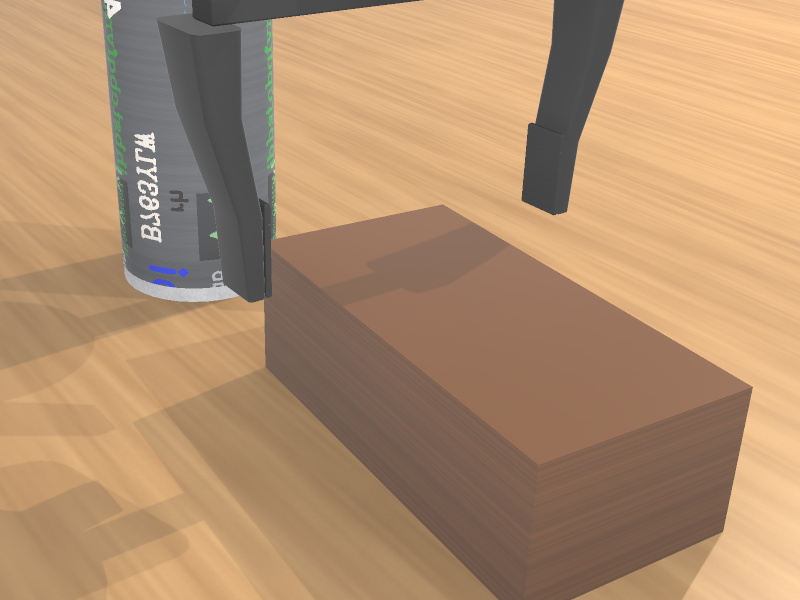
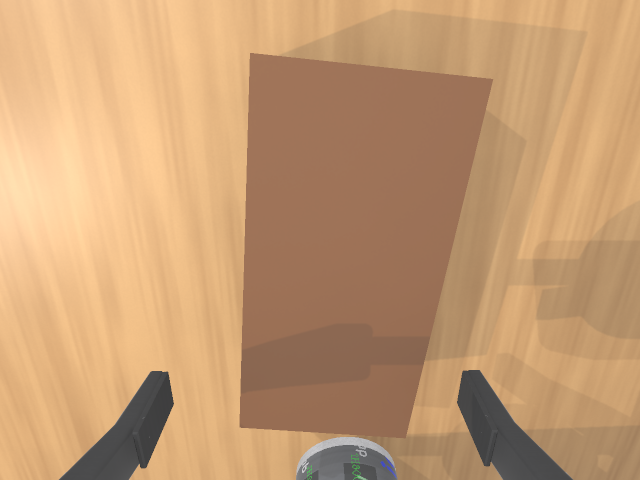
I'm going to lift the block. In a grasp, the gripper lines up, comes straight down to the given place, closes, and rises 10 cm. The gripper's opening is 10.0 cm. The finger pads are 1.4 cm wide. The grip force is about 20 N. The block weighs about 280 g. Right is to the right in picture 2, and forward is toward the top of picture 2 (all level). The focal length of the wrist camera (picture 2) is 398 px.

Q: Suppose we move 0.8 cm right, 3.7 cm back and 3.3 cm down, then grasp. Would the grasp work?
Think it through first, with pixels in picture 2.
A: Open fingertips: (224, 399) and (442, 398)
Their height above the table: 0.9 cm
Way in: clear.
Between the pads: nothing. They close 0.5 cm to the side of it.
Answer: No.
